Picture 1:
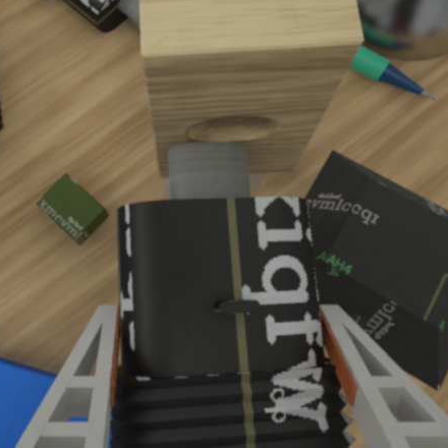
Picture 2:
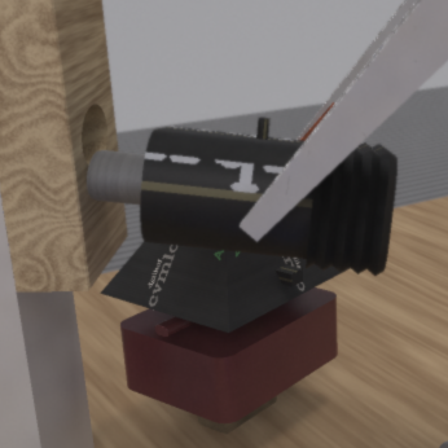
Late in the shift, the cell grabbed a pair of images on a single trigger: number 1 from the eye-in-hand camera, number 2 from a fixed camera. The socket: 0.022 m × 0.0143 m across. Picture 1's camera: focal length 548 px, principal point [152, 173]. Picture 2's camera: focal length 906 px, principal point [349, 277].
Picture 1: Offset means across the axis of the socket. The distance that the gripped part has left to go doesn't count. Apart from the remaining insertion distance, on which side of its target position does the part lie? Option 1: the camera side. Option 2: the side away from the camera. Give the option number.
2
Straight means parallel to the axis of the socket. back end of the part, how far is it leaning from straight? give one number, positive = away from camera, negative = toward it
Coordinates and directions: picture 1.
+7°
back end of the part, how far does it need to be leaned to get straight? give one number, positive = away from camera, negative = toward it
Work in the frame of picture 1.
-7°
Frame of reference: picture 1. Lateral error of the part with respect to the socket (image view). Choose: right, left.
Left
